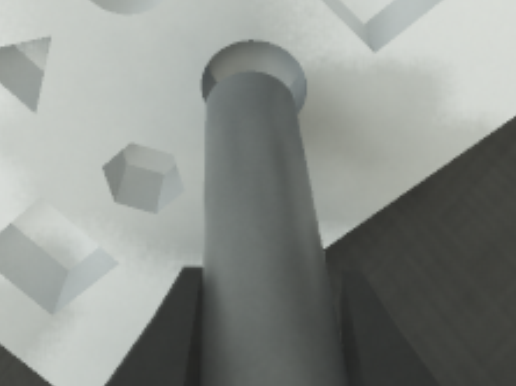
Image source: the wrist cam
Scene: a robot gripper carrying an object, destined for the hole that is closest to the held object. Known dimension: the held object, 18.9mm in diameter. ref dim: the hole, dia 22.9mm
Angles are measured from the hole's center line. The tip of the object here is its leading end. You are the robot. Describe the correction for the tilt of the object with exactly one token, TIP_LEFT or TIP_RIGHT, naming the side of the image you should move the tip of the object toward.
TIP_RIGHT
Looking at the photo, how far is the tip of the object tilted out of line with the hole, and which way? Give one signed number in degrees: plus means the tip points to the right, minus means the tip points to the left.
-4°
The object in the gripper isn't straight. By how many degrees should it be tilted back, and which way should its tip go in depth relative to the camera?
5°, tip away from the camera
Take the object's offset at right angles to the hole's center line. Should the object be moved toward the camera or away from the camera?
toward the camera
